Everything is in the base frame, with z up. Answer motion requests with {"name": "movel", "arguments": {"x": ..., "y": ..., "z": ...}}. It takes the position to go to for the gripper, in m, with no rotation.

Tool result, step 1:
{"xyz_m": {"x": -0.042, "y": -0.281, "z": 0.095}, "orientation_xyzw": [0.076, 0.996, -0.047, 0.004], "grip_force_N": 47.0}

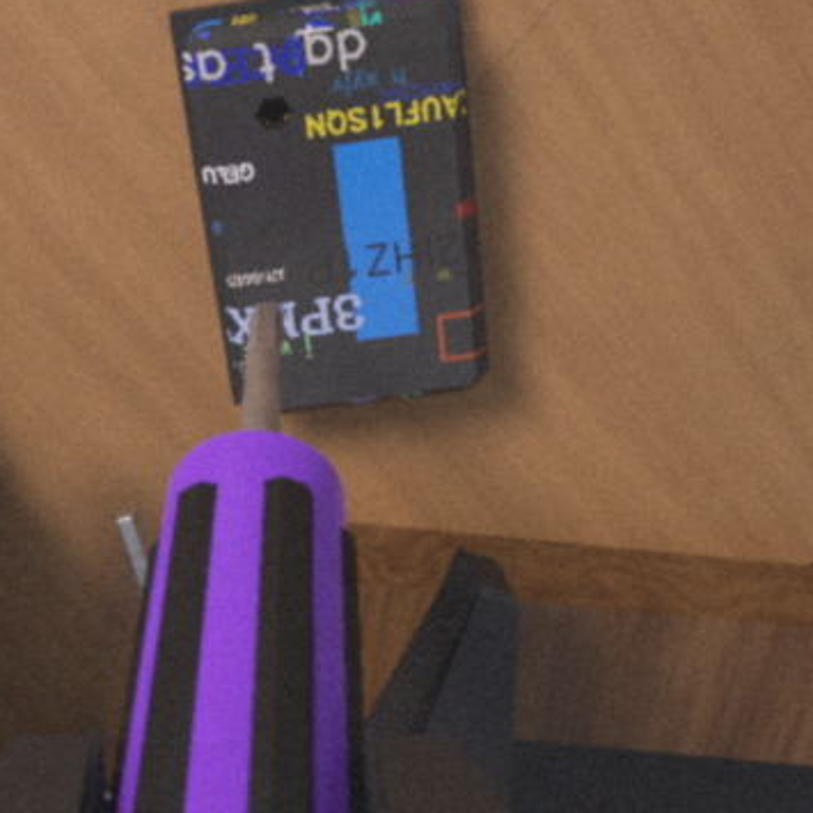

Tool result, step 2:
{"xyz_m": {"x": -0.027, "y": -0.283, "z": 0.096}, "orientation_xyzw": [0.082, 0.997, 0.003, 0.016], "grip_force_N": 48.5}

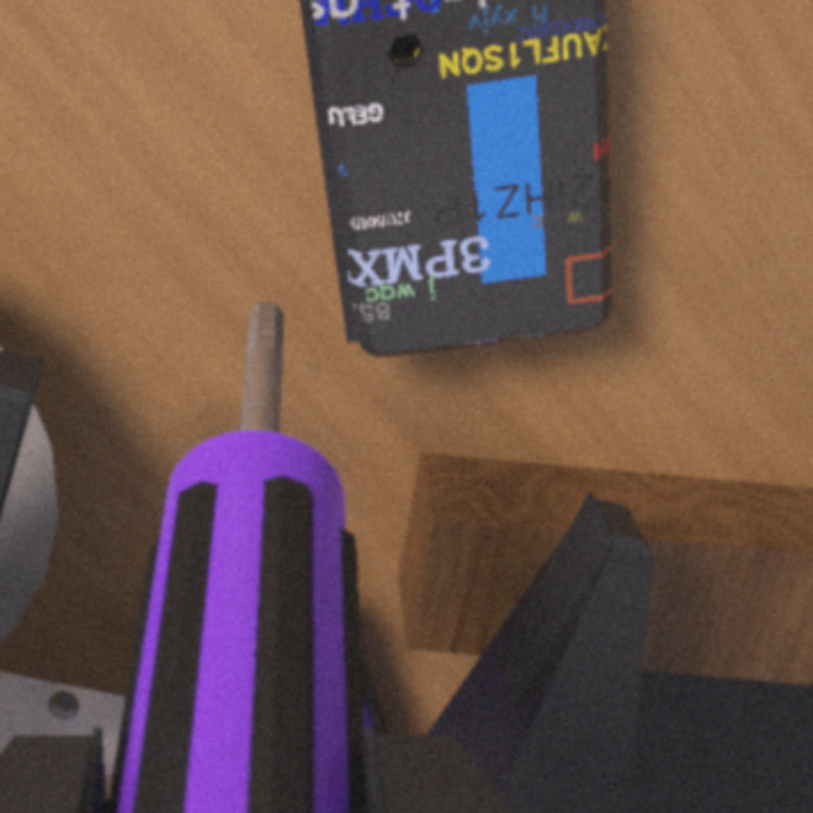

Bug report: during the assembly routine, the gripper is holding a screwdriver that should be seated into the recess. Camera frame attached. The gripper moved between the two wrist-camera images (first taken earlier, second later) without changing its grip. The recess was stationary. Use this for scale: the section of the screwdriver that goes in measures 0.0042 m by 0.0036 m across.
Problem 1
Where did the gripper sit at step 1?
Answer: {"x": -0.042, "y": -0.281, "z": 0.095}
